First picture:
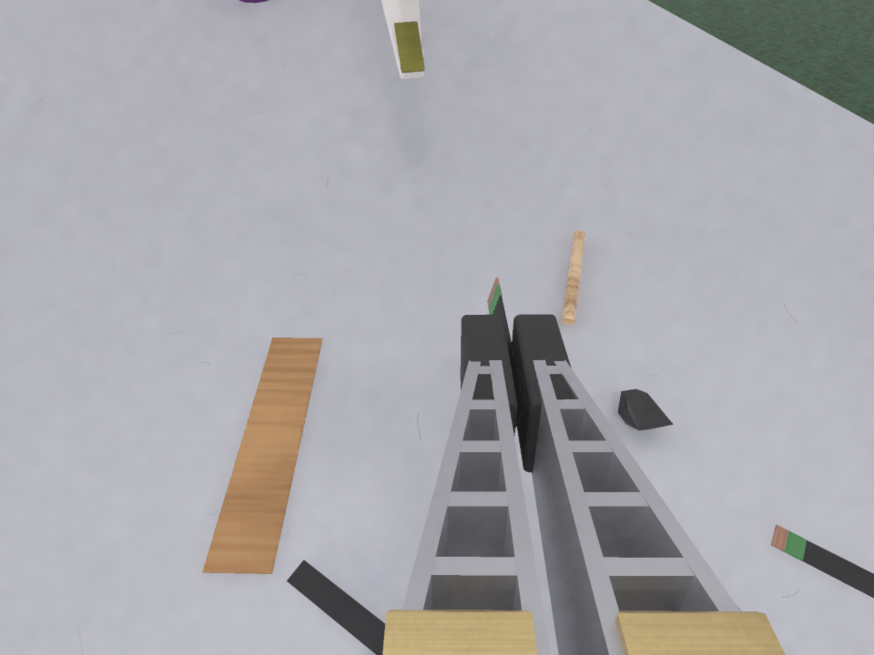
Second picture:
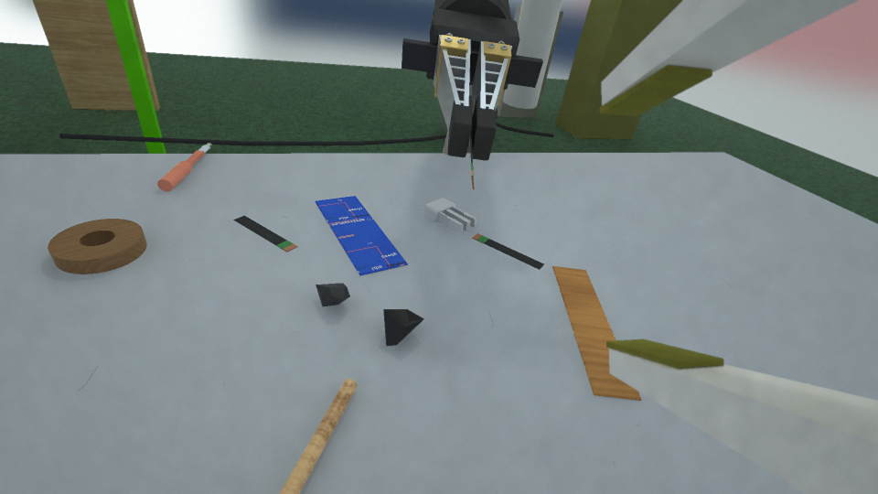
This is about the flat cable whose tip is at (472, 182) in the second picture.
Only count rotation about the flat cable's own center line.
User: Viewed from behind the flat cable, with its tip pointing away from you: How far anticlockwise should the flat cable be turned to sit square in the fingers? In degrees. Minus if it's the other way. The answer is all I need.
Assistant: 16
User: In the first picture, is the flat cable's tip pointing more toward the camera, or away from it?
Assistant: Away
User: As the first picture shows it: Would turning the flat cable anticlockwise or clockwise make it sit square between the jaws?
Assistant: Anticlockwise
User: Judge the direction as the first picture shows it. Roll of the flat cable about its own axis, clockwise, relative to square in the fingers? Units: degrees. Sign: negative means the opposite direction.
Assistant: 16
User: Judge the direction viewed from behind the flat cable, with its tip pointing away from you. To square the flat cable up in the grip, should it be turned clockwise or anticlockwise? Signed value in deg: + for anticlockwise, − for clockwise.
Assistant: 16
